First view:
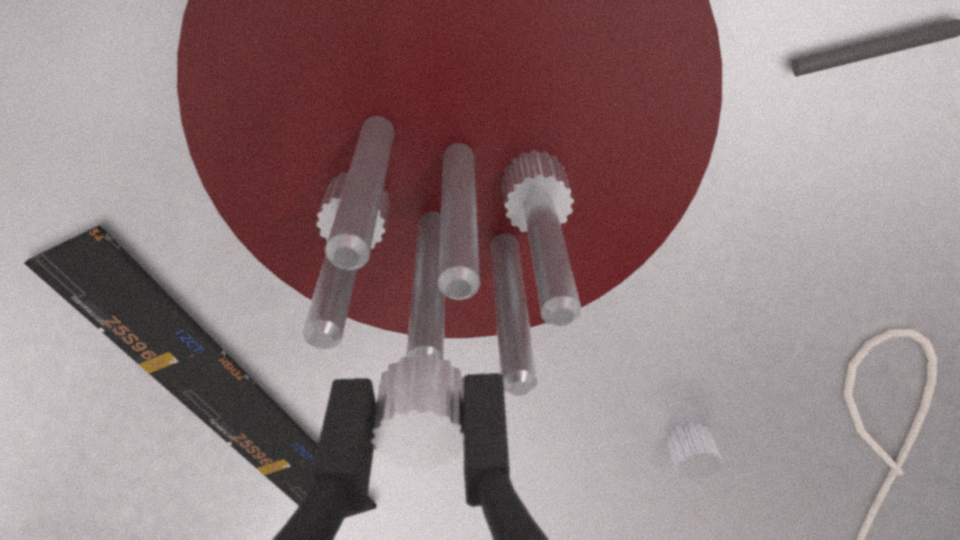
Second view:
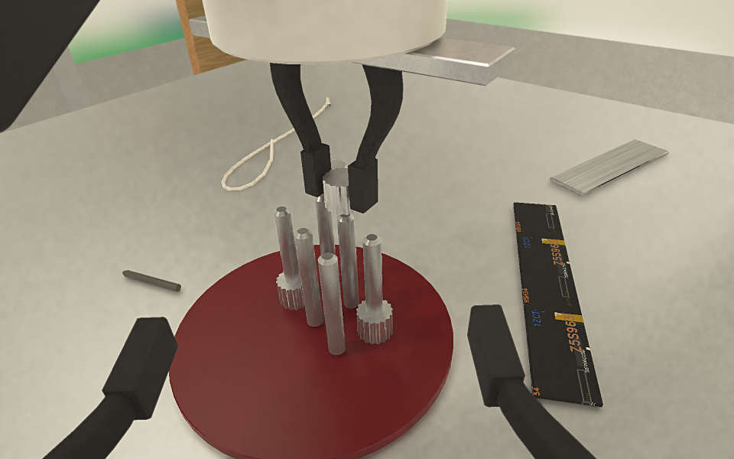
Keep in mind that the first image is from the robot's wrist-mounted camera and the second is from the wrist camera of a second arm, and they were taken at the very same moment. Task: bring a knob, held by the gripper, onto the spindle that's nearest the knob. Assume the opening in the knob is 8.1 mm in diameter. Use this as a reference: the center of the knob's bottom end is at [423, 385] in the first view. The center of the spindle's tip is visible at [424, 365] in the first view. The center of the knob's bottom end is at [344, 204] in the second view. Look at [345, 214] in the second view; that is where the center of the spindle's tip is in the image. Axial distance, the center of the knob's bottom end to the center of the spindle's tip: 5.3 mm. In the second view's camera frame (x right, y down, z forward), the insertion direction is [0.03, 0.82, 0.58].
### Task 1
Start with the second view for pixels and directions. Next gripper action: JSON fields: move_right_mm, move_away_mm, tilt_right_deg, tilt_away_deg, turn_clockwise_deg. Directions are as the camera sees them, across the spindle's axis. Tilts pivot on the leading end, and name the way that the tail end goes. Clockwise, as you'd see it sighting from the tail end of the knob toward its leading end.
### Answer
{"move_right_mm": 0.0, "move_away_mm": 0.0, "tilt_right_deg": 0, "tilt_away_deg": 0, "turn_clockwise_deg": 0}
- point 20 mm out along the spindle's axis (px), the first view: [419, 446]
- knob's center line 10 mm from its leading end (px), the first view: [420, 425]
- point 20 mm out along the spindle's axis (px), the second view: [342, 174]
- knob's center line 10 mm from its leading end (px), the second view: [343, 184]
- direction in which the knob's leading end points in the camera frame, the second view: [0.03, 0.81, 0.58]
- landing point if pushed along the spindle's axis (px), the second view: [345, 214]
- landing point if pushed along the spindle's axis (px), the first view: [424, 365]
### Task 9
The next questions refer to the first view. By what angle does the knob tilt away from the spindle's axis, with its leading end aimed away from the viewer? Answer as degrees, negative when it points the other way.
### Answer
0
